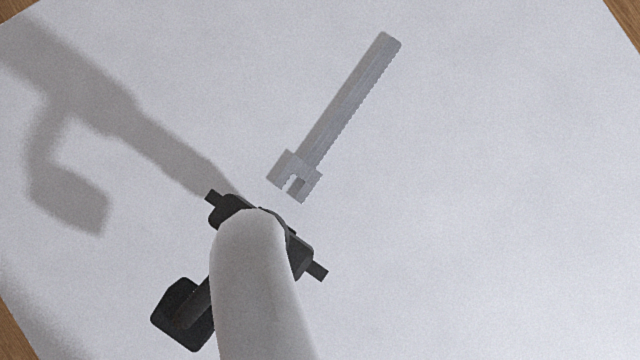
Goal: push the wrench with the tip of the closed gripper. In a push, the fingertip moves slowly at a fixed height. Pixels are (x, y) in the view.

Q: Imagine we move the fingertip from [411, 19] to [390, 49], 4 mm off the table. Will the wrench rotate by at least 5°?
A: No.
